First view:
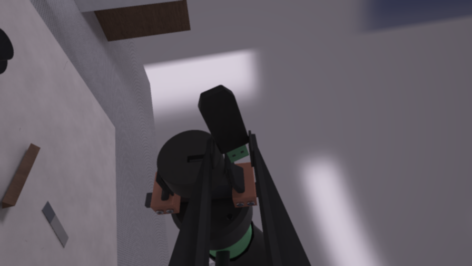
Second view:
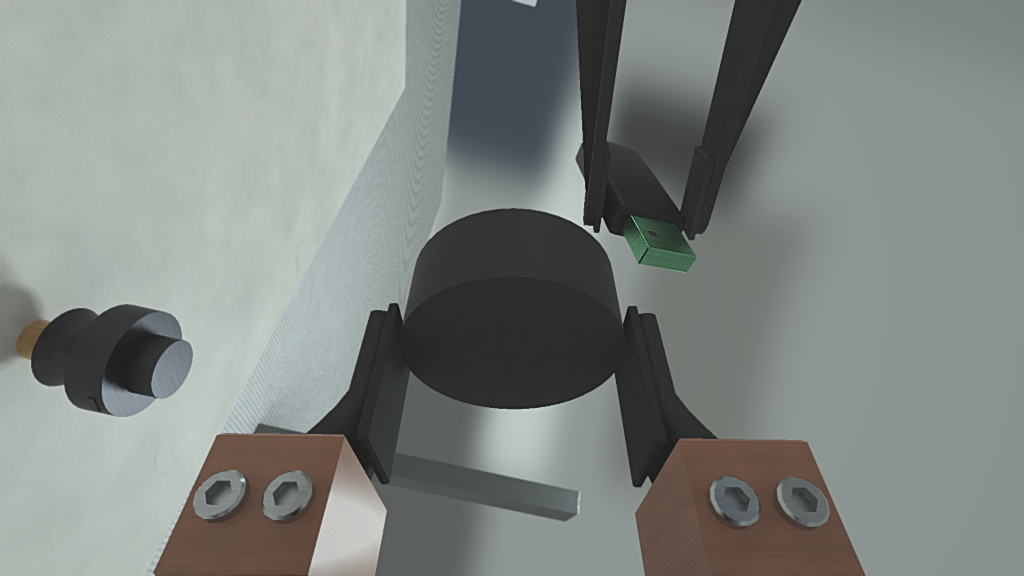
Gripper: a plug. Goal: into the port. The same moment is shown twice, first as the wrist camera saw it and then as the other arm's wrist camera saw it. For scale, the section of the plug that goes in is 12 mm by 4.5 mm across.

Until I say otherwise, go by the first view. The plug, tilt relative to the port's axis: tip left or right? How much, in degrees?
right, 6 degrees
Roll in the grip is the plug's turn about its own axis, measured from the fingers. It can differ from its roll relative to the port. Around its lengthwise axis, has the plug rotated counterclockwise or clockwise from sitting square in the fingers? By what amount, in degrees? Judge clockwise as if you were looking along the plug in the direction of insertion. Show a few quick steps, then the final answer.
Across its tip, its midline runs from [230, 160] to [248, 152]
Square in the fingers, that would run from [229, 158] to [248, 154]
So it's rolled about 17° counterclockwise
Answer: counterclockwise, 17 degrees
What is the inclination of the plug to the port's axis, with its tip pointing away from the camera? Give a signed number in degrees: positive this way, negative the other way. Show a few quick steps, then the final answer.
Tip at [239, 156]
50 mm back along its center line: [213, 94]
If it were straight, that would be at [227, 98]
The difference has a component of 8.9 px away from the camera
At about 1.53 px/mm, that's 8.9 / 1.53 = 5.8 mm
Its rear end leans asin(5.8 / 50) = 7° that way, so its tip points toward the camera
Answer: -7
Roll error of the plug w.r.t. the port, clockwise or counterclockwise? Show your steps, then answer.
Across its tip, its midline runs from [230, 160] to [248, 152]
Matched to the port, that would run from [229, 158] to [248, 154]
So it's rolled about 18° counterclockwise
Answer: counterclockwise
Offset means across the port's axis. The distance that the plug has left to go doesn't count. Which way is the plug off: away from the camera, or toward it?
toward
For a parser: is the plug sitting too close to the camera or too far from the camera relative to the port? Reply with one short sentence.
It is too close to the camera.
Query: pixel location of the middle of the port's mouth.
[196, 158]
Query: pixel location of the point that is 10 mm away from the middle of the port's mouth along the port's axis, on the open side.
[192, 149]
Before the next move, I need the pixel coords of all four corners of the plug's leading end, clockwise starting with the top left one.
[229, 158], [246, 150], [249, 155], [231, 163]
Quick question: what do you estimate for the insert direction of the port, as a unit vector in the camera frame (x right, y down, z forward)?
[0.12, 0.60, 0.79]
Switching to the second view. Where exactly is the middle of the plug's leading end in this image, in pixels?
[668, 260]
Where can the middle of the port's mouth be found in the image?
[539, 274]
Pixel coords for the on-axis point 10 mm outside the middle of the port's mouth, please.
[537, 242]
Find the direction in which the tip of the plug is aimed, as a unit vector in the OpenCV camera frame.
[0.12, 0.67, -0.74]
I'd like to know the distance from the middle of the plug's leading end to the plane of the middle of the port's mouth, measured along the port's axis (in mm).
1.5 mm
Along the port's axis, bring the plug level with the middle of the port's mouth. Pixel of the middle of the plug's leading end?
[669, 265]
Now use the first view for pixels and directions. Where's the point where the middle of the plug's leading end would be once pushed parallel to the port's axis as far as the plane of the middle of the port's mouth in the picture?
[239, 157]
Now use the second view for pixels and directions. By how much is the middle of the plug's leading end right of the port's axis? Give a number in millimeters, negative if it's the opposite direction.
26.5
